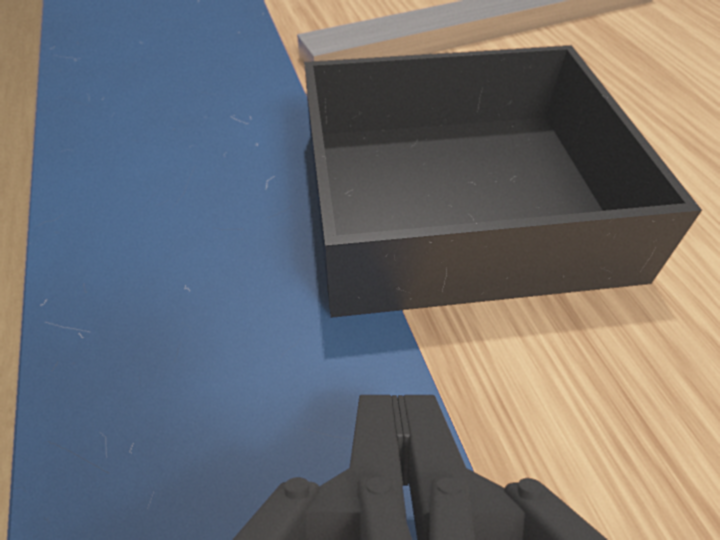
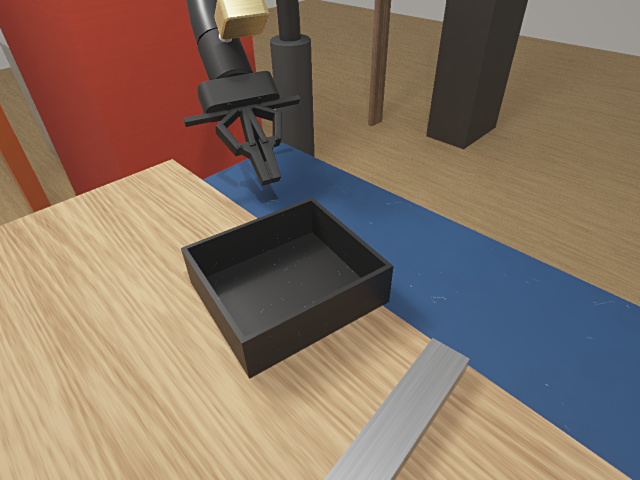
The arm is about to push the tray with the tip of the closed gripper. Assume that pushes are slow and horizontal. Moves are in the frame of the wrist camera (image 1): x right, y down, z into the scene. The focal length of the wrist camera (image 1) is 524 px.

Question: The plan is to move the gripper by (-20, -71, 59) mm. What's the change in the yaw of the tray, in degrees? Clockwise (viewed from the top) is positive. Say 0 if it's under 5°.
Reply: 19

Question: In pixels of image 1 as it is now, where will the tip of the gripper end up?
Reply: (333, 188)

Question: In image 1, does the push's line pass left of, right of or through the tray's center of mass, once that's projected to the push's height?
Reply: Left of it
